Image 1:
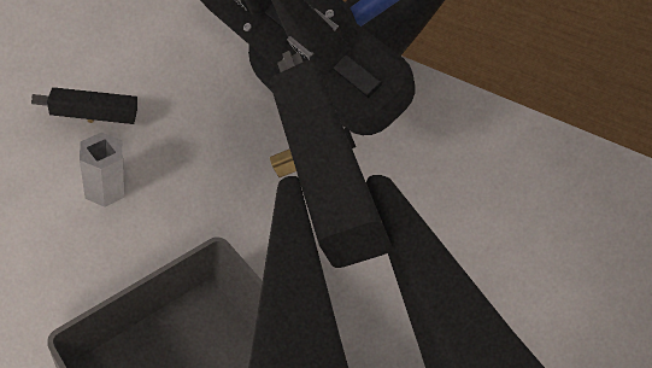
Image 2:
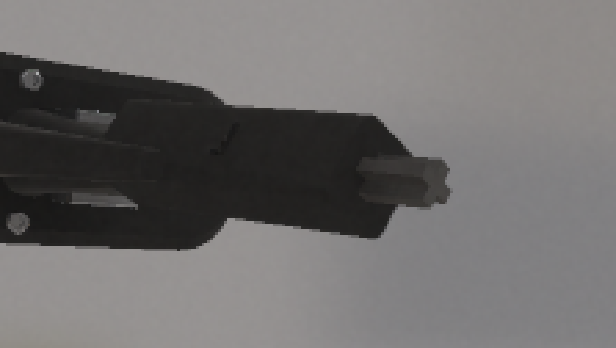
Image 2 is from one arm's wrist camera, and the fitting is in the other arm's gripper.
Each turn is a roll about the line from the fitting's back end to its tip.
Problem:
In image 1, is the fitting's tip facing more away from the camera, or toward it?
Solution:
away

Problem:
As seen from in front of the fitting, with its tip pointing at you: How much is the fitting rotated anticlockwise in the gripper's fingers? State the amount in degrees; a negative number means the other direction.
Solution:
-30

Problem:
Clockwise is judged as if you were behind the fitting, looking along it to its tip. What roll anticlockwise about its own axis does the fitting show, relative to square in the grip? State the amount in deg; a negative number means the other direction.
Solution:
30

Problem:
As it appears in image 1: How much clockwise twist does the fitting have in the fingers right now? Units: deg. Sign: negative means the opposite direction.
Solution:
-30
